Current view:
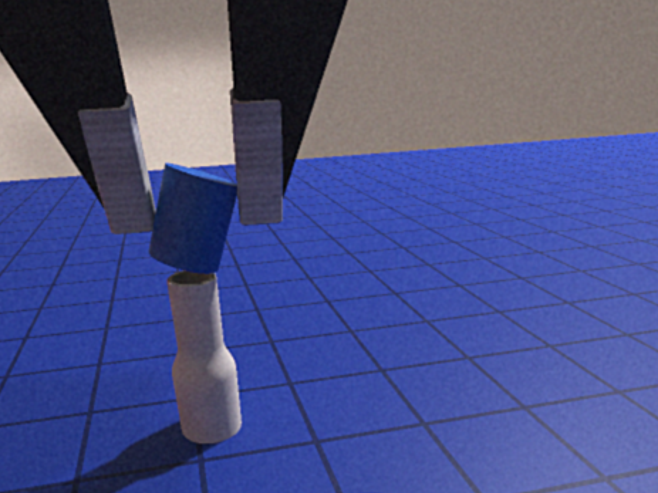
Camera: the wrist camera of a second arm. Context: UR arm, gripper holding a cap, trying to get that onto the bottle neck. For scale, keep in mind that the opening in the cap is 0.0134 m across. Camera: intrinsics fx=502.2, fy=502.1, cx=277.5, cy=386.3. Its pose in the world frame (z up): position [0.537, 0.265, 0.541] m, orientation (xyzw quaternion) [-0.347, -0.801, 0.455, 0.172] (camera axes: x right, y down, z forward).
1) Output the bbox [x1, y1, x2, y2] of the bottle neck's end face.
[166, 268, 216, 285]

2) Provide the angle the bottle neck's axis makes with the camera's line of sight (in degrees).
71.3

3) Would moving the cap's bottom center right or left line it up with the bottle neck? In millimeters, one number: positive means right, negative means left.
1.2

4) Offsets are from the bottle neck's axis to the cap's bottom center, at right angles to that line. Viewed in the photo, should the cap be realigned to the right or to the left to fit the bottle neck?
Right

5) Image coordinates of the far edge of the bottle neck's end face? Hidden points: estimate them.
(190, 269)

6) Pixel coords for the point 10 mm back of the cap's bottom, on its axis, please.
(193, 217)

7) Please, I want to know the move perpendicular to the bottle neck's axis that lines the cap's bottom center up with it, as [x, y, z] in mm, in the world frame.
[-0.4, 1.6, 0.0]

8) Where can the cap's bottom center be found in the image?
(183, 261)

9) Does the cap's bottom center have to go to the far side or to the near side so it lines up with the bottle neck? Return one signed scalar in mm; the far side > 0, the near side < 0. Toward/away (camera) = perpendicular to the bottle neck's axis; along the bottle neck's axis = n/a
-1.1

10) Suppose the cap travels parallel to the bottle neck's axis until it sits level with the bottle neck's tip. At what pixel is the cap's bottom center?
(185, 276)

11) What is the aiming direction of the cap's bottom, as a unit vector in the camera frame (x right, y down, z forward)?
[-0.29, 0.87, 0.40]

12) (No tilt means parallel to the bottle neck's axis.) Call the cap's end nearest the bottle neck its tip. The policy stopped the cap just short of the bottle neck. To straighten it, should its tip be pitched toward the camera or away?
Its tip should be pitched away from the camera.

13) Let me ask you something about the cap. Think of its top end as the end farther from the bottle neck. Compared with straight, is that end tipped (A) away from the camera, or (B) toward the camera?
A

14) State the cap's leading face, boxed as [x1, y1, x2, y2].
[148, 249, 218, 274]

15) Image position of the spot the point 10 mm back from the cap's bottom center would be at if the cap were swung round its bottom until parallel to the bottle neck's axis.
(177, 216)

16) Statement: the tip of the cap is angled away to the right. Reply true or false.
false

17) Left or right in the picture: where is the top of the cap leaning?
Right

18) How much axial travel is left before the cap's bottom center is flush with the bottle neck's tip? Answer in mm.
3.5 mm

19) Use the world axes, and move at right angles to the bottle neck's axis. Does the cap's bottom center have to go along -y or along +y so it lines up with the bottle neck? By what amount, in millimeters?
1.6 mm +y

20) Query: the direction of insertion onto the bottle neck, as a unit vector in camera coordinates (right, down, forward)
[0.04, 0.85, 0.53]
